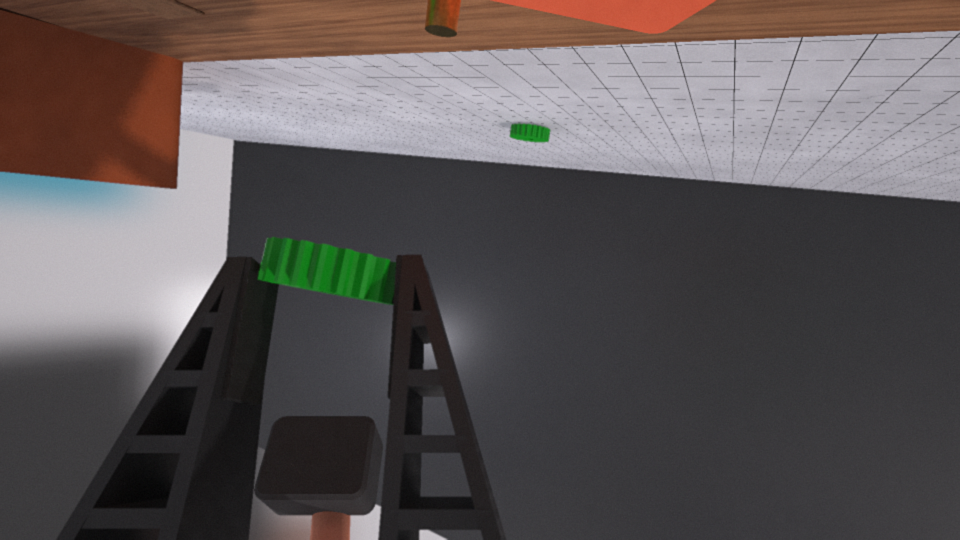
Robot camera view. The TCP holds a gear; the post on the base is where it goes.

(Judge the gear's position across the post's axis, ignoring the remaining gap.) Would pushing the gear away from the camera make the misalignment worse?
Yes

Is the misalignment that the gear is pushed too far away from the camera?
Yes

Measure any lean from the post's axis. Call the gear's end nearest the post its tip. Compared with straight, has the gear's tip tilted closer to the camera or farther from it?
Farther from the camera.

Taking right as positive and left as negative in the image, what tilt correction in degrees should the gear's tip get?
-6°

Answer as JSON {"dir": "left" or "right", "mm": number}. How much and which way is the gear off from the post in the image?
{"dir": "left", "mm": 14.5}
